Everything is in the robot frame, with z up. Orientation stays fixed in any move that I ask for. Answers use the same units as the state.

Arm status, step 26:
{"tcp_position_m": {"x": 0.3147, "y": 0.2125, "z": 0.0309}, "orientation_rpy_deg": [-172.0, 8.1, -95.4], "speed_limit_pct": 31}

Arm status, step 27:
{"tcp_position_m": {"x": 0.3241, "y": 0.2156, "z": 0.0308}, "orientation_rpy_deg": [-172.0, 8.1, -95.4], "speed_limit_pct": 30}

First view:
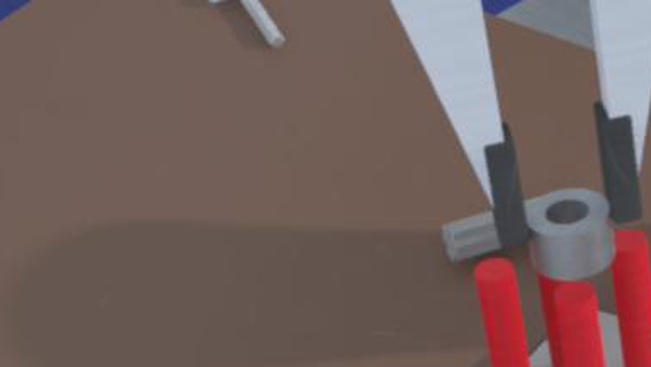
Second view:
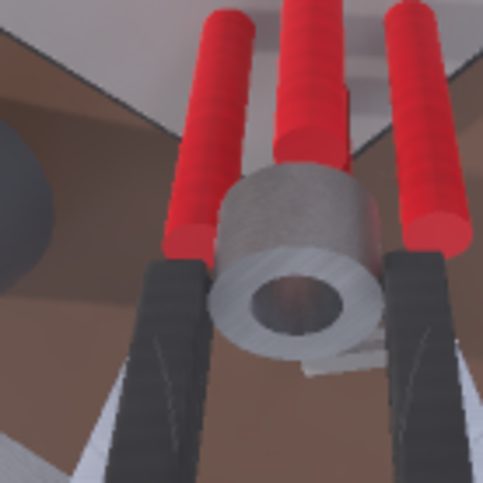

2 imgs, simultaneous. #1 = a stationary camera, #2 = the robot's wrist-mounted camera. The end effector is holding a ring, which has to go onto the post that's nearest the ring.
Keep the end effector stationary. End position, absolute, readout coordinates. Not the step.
{"x": 0.3241, "y": 0.2156, "z": 0.0308}

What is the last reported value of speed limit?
30%
